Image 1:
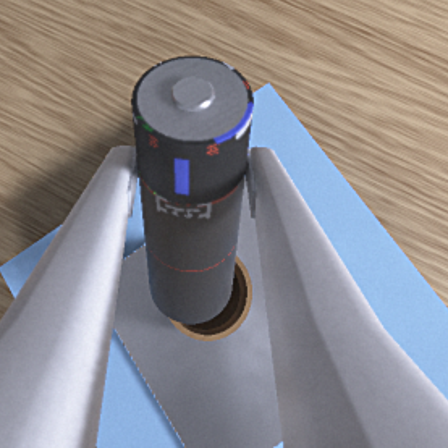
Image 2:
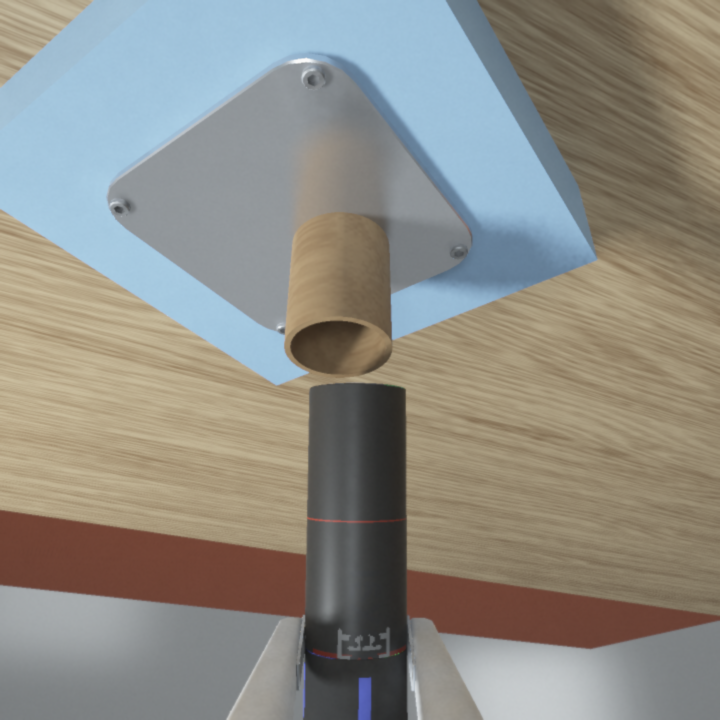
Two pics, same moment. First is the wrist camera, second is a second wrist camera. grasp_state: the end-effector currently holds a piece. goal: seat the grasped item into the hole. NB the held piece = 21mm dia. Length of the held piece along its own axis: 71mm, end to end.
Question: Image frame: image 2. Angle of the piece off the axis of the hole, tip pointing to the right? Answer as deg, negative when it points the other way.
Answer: -0.4
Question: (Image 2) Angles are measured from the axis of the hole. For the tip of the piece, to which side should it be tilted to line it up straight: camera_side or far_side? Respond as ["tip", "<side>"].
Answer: ["tip", "far_side"]
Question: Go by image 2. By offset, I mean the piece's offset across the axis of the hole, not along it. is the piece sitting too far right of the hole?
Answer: yes
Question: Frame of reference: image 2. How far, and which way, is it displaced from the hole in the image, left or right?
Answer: 4 mm right
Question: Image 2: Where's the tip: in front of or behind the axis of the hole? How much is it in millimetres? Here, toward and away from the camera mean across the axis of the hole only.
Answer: Behind, 2 mm
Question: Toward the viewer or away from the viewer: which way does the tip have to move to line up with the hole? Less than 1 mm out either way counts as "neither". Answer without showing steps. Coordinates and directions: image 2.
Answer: Toward
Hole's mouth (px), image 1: [207, 291]
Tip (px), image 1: [190, 282]
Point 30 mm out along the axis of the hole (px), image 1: [210, 290]
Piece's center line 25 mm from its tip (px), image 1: [191, 231]
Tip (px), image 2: [357, 387]
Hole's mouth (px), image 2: [338, 349]
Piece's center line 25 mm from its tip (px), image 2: [356, 505]
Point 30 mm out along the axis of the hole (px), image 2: [334, 475]
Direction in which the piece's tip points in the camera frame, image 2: [0.01, -0.99, 0.16]
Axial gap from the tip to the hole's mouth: 9 mm
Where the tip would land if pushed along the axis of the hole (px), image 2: [357, 354]
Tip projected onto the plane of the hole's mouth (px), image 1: [190, 283]
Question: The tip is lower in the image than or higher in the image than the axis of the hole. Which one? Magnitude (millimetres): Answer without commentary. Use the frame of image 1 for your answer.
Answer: Higher, 2 mm
